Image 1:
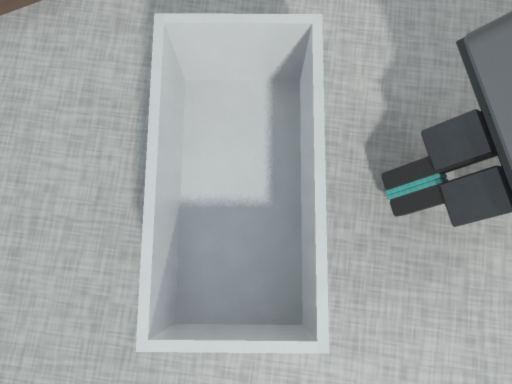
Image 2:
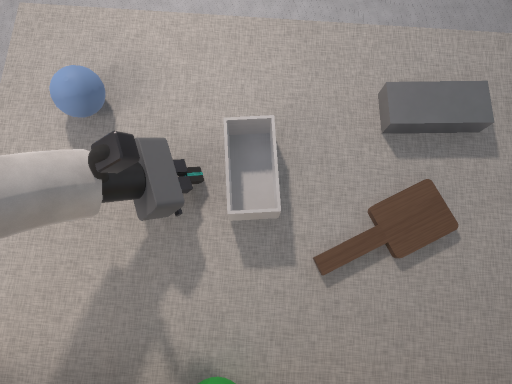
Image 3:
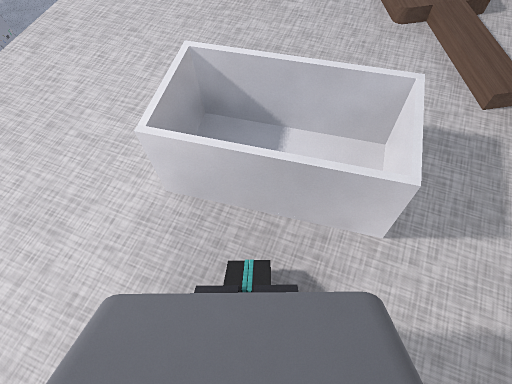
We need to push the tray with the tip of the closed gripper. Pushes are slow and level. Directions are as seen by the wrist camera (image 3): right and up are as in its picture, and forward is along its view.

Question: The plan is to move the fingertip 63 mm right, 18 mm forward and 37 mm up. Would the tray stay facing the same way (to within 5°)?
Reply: No

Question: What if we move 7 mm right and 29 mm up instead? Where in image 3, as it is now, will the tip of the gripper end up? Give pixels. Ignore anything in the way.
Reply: (264, 210)
